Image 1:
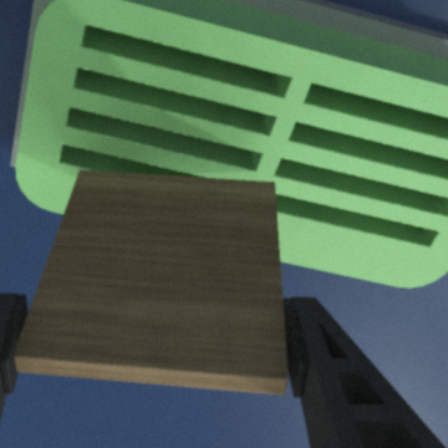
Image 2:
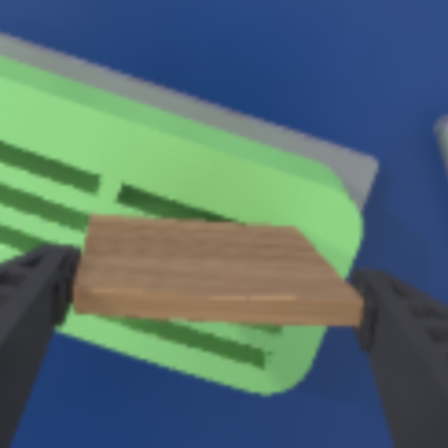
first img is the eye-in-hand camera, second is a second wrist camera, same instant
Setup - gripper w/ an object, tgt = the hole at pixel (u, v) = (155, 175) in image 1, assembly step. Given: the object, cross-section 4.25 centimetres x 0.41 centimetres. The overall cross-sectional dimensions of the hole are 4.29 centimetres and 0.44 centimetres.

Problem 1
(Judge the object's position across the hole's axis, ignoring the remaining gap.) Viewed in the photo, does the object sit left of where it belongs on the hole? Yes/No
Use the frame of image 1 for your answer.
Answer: No
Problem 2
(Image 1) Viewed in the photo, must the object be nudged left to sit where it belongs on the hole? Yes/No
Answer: Yes
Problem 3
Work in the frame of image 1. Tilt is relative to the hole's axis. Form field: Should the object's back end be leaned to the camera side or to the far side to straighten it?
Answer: The back end should be leaned 5° to the camera side.
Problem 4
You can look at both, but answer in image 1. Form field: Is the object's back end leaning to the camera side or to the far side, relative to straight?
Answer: The back end leans 5° to the far side.
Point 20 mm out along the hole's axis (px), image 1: (154, 222)
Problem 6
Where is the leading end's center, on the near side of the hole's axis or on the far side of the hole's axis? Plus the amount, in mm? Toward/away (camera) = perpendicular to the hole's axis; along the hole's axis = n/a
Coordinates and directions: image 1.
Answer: Near side, 0.1 mm
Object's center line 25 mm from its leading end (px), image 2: (203, 260)
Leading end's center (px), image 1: (176, 183)
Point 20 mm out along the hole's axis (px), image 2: (215, 256)
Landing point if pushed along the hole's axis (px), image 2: (193, 224)
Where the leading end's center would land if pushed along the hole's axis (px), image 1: (175, 174)
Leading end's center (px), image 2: (193, 229)
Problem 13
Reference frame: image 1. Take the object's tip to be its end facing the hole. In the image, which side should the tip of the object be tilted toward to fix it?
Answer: Left
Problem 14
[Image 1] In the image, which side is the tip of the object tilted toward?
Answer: Right
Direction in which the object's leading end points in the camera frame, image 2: [-0.08, -0.04, 1.00]
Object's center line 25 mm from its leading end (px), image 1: (165, 256)
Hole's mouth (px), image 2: (215, 225)
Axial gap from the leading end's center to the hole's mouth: 3.9 mm
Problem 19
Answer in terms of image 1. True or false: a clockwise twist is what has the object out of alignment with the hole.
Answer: False
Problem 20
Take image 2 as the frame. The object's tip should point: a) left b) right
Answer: b
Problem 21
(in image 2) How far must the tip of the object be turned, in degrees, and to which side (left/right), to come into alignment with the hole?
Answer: 6 degrees, right
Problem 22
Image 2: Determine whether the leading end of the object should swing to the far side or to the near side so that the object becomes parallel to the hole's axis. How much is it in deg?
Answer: Near side, 5°
